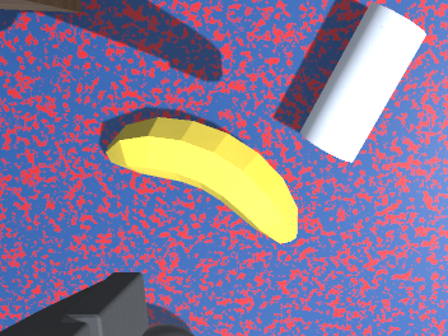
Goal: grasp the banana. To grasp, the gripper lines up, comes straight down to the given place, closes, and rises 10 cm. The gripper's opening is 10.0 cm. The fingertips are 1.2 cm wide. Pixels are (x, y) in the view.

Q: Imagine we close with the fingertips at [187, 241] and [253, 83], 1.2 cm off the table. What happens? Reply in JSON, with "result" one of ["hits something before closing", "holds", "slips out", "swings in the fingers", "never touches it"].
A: {"result": "holds"}
